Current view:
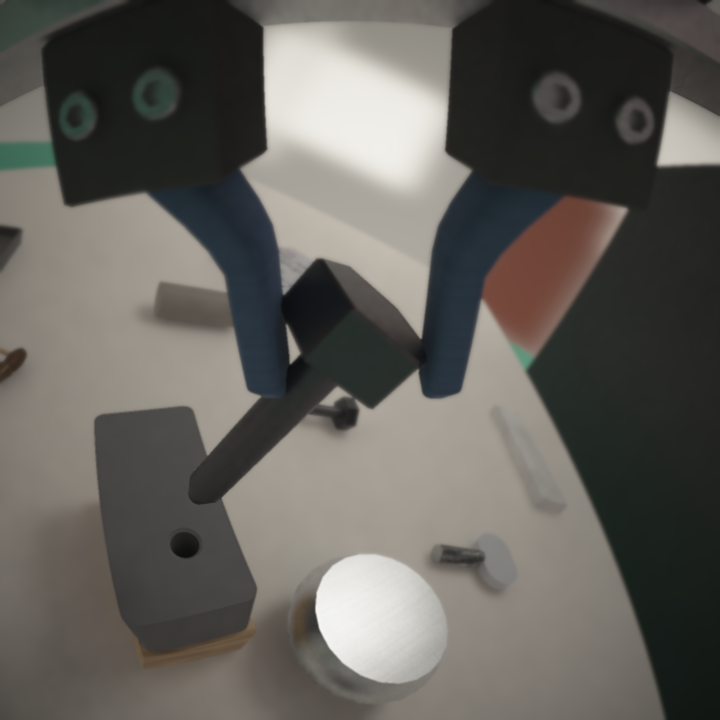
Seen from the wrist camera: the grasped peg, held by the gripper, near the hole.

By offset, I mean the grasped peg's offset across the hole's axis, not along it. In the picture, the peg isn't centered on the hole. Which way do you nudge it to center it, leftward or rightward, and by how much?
Leftward, 3 mm

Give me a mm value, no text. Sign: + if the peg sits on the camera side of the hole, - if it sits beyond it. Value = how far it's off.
2

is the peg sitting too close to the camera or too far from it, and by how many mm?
too close to the camera, 2 mm

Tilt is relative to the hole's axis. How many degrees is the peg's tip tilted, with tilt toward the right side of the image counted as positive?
-26°

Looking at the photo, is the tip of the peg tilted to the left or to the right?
To the left.

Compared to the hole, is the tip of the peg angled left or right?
Left.
